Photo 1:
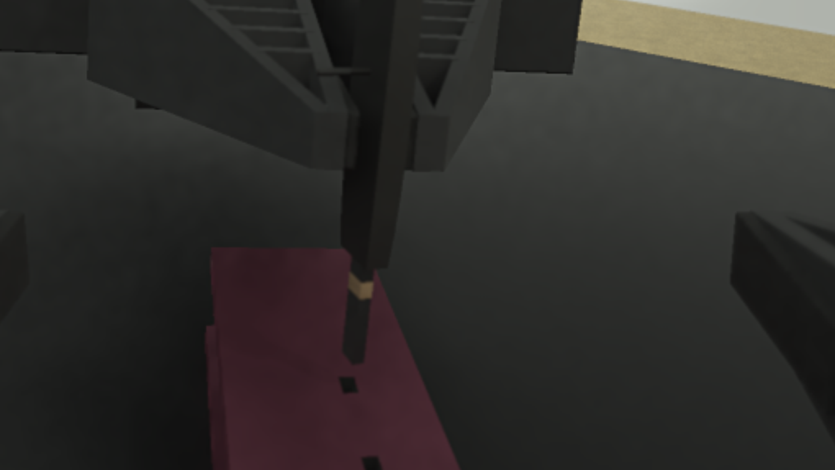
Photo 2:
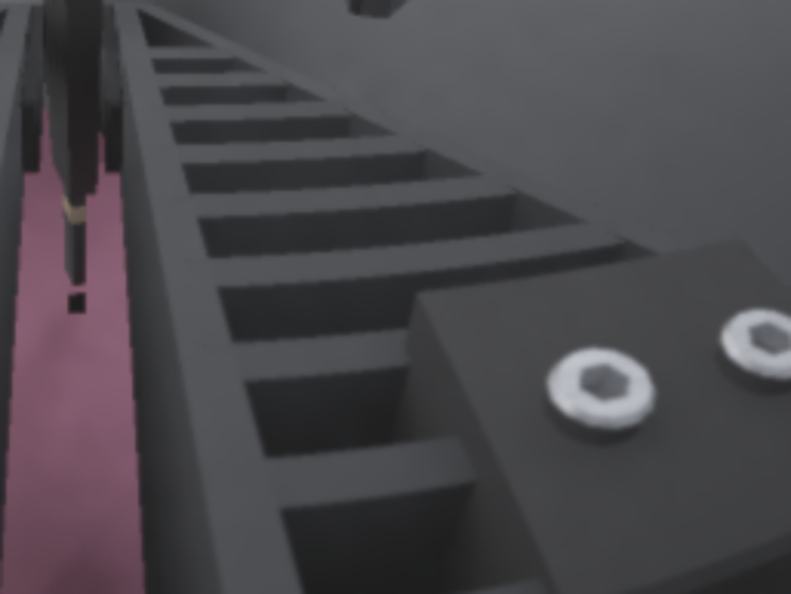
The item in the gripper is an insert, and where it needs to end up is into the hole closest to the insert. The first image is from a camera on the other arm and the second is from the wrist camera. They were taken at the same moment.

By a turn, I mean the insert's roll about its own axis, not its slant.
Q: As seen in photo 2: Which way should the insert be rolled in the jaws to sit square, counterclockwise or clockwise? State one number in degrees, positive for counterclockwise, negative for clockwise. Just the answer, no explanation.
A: -15
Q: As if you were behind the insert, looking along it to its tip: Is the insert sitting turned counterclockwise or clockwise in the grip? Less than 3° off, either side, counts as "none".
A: Counterclockwise
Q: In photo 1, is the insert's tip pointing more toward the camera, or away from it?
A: Away
